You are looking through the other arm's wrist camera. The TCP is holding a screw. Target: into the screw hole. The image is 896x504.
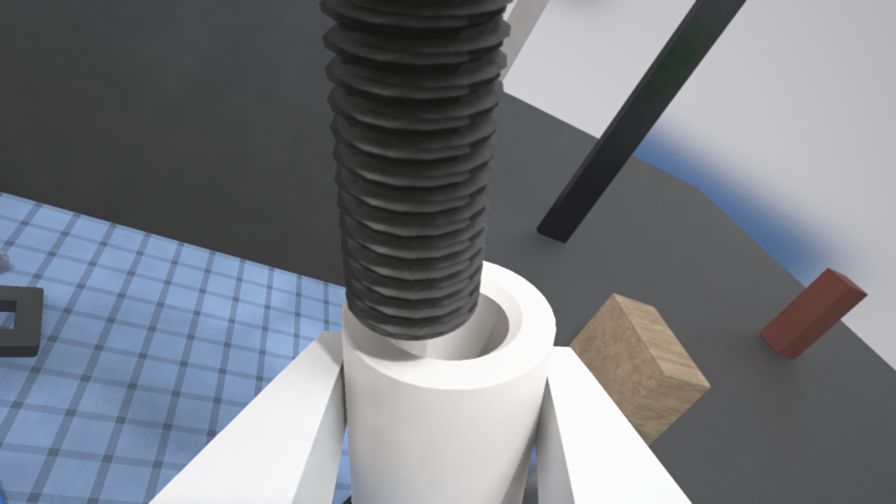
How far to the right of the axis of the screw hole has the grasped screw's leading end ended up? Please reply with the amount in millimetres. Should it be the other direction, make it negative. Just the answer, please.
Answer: -5.6
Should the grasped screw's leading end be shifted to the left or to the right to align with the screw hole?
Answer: Right
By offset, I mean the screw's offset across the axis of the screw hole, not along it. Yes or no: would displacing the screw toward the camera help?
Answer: No
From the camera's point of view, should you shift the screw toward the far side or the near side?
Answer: The far side
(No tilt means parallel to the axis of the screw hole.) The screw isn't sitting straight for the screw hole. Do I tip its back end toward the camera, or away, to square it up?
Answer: Away
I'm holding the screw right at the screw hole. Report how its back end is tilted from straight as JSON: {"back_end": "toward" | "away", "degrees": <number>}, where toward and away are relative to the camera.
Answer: {"back_end": "toward", "degrees": 7}
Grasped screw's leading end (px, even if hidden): (413, 295)
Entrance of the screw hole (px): (448, 310)
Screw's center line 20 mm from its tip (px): (415, 177)
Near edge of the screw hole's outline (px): (448, 351)
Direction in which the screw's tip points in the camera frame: [-0.05, 0.79, 0.61]
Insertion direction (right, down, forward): [-0.05, 0.86, 0.51]
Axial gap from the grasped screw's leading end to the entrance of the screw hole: 8.1 mm
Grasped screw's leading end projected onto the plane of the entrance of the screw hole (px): (412, 337)
